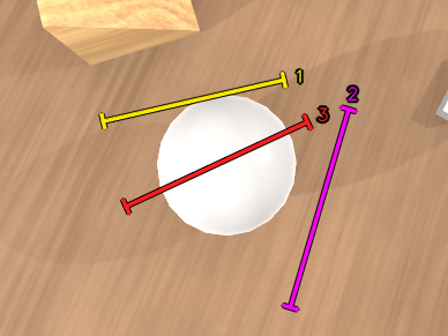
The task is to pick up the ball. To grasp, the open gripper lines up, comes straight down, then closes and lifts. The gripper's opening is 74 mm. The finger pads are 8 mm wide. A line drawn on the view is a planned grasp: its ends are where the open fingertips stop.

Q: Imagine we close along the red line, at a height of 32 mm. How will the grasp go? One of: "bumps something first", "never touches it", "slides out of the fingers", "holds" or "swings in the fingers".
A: holds
